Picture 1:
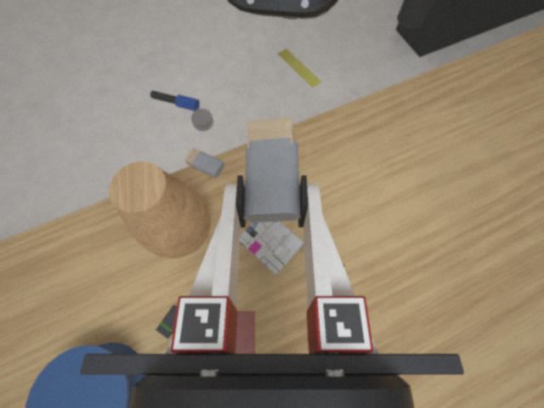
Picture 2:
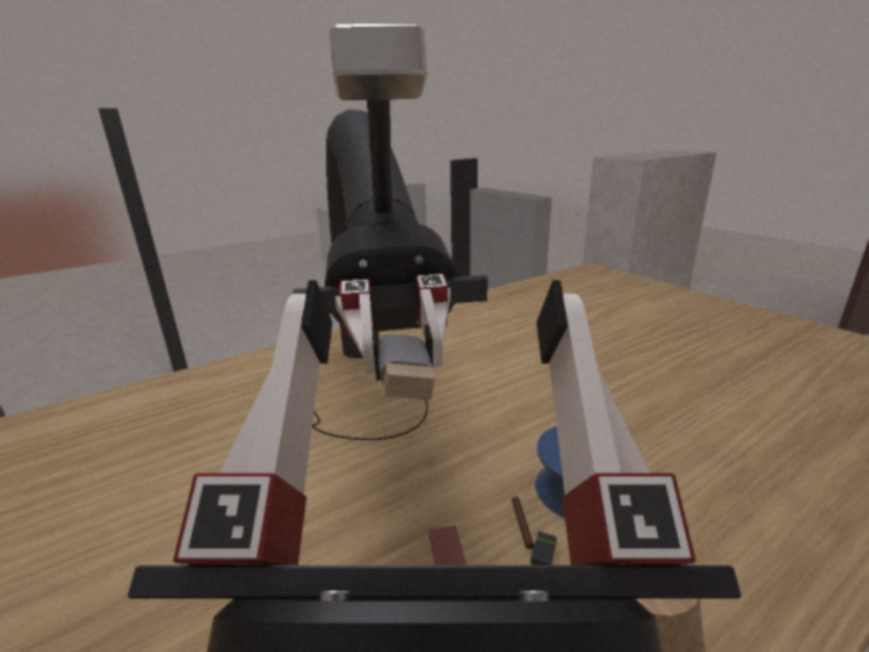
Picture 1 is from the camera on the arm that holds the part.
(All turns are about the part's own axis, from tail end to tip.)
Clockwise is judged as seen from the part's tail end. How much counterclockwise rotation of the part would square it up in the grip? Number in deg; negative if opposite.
-11
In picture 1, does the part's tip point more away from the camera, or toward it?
Away
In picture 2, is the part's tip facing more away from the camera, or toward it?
Toward
